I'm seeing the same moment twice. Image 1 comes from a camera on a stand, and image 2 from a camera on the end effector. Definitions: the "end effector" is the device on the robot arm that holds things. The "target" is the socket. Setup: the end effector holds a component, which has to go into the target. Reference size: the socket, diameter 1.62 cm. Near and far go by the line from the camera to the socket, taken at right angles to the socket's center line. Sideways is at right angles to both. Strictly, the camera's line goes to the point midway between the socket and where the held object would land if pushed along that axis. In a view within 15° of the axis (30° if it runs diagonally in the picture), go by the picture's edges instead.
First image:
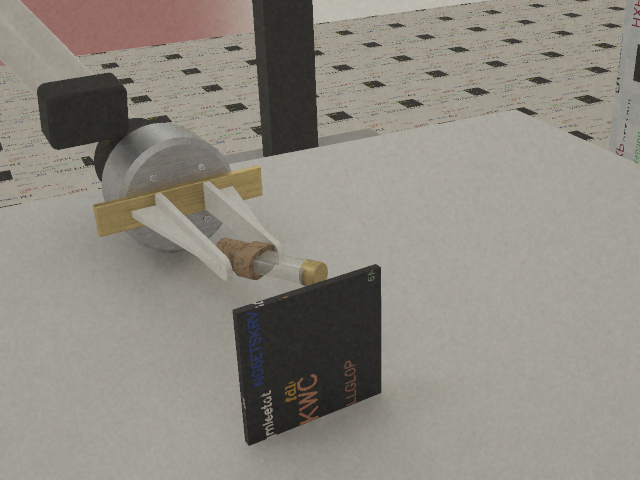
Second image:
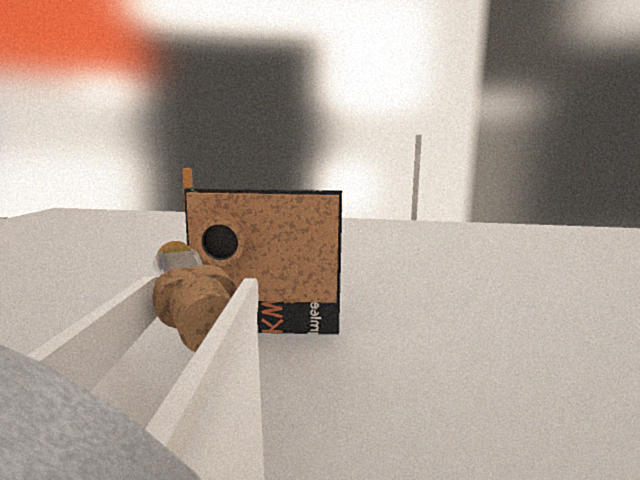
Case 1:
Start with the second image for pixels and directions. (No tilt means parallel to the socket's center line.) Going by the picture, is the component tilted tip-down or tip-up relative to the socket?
tip-up
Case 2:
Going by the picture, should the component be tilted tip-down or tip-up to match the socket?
tip-down
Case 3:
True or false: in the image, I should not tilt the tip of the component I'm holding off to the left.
True
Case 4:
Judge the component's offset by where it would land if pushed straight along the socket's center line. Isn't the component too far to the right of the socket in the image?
No
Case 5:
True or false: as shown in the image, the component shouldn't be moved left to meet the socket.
True
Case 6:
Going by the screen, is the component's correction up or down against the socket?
The correction is down on the screen.
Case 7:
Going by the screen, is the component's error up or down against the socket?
The error is up on the screen.
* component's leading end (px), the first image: [320, 275]
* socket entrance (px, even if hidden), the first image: [332, 307]
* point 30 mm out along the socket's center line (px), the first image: [303, 283]
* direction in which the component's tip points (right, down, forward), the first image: [0.84, 0.17, -0.52]
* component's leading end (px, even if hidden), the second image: [174, 257]
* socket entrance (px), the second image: [219, 242]
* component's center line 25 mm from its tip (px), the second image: [184, 276]
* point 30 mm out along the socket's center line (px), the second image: [202, 258]
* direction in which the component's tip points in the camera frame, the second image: [-0.43, -0.25, 0.87]
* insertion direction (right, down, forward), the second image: [0.02, -0.22, 0.97]
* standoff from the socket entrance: 31.1 mm
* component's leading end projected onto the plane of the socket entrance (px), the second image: [195, 240]
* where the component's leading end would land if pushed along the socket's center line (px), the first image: [351, 299]
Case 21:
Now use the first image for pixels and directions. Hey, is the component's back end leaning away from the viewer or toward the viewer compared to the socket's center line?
toward
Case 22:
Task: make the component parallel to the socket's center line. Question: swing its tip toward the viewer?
yes
